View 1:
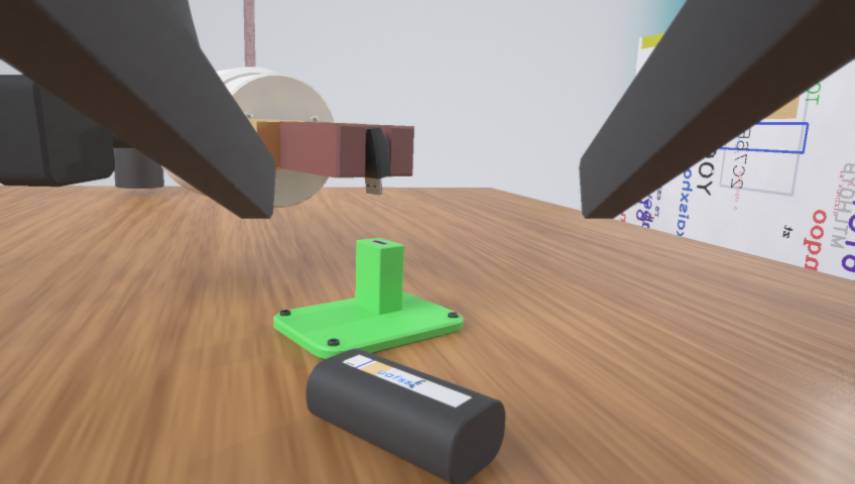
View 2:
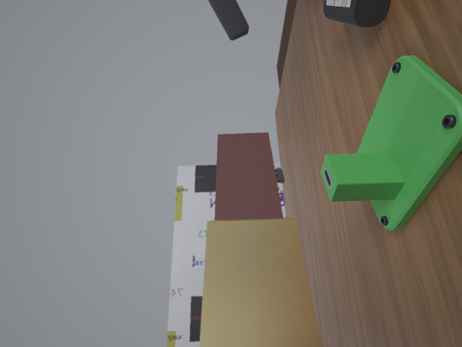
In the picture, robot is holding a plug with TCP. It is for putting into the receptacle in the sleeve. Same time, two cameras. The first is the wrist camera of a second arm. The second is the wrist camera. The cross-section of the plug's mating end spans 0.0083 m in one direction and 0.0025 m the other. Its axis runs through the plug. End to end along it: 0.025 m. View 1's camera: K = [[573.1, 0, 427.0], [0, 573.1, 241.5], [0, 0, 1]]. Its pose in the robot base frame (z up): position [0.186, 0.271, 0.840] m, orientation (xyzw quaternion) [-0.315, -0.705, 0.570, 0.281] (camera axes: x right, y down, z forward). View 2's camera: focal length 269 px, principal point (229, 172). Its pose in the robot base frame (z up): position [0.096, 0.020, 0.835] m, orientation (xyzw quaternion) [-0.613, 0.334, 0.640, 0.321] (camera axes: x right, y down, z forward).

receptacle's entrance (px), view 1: (380, 242)
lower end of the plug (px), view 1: (374, 193)
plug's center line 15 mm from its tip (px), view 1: (370, 155)
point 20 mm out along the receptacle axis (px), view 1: (381, 192)
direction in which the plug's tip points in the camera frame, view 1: [0.08, 0.95, 0.31]
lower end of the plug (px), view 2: (282, 176)
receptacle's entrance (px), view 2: (327, 177)
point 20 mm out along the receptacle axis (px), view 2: (281, 179)
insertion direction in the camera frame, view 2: [1.00, -0.03, -0.02]
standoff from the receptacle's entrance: 20 mm
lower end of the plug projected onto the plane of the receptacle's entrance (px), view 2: (329, 174)
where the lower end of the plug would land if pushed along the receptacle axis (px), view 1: (373, 242)
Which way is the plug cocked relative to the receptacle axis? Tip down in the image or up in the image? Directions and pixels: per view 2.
down
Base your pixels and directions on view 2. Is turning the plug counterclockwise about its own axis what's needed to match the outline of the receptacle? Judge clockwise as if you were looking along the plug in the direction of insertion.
no
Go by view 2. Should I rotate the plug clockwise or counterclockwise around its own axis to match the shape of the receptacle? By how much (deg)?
9.8° clockwise
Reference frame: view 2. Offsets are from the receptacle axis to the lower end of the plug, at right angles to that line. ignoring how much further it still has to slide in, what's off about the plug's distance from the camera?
it's too close
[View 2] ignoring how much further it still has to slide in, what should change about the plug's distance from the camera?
make it farther
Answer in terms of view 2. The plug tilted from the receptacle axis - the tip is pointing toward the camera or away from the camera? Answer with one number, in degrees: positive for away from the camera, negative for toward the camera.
6.3
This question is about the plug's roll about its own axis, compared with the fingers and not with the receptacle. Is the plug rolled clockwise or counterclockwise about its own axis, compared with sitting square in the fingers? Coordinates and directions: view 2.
counterclockwise
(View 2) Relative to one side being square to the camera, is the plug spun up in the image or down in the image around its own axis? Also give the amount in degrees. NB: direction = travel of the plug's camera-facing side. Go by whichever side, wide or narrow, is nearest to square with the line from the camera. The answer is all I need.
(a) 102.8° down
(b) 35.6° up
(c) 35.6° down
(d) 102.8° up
c
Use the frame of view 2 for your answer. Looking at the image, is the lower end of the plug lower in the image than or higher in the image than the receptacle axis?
higher
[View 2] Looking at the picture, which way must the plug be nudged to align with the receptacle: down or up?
Down
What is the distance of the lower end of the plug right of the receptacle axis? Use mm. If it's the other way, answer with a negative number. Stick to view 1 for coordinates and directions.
-3
